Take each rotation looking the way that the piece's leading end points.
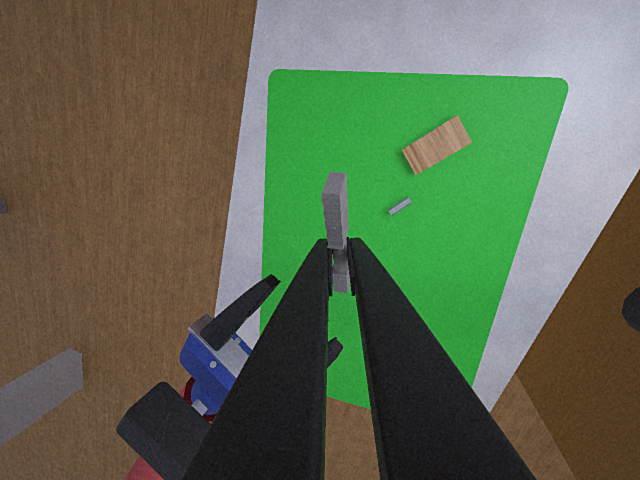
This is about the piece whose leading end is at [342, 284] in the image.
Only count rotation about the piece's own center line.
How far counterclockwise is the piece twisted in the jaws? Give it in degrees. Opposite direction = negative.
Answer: -12

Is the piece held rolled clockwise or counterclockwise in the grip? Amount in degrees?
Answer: 12° clockwise
